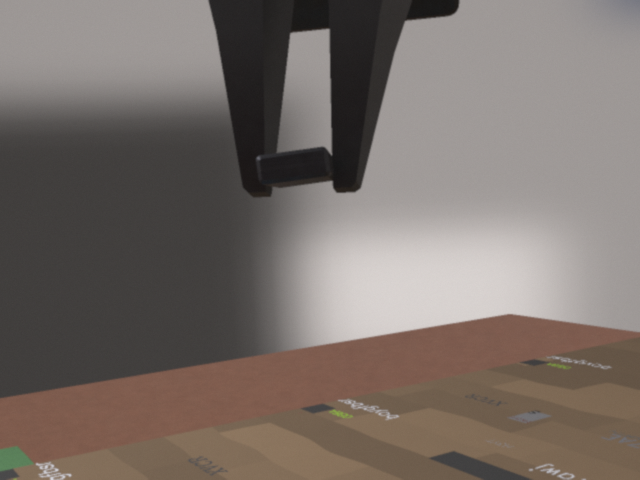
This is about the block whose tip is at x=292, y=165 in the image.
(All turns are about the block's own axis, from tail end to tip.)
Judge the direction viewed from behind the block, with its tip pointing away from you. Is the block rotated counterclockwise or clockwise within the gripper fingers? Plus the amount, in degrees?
Clockwise, 5.0°

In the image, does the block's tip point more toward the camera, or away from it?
Toward
